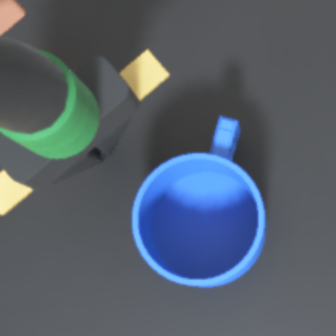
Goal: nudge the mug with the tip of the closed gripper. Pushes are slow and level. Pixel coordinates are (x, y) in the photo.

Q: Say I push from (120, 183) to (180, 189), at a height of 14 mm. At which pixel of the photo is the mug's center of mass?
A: (205, 215)

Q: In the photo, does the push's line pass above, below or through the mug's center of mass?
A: Above it

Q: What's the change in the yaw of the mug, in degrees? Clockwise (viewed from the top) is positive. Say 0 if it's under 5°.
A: 21
